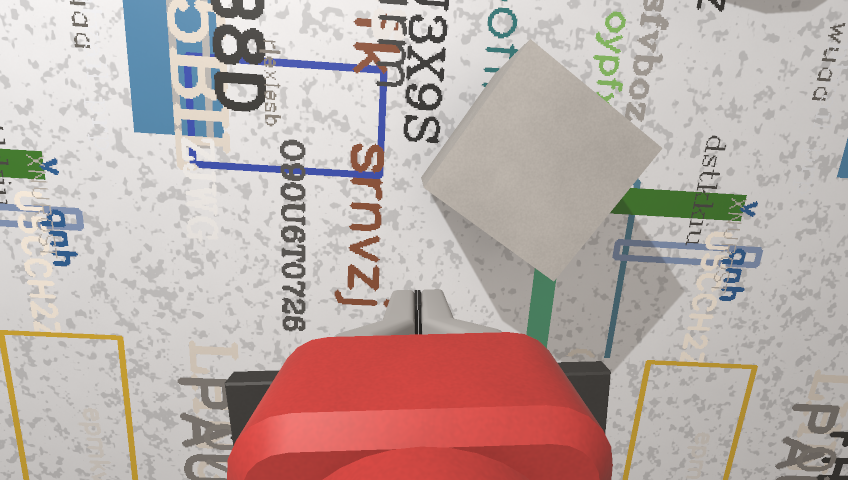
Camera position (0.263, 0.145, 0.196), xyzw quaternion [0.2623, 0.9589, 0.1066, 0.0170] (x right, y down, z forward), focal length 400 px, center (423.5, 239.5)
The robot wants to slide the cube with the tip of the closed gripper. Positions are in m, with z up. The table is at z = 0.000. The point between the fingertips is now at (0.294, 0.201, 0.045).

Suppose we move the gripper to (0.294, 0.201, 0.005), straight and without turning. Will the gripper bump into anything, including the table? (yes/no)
no

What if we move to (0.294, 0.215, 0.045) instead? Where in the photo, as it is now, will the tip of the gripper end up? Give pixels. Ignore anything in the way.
(435, 342)

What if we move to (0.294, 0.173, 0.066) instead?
(375, 272)

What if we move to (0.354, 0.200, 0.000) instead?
(318, 335)

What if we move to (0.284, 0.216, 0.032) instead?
(454, 320)

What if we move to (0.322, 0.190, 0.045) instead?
(343, 325)

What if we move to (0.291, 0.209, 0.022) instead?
(432, 306)

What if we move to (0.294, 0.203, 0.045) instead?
(420, 320)

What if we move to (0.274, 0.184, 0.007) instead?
(436, 235)
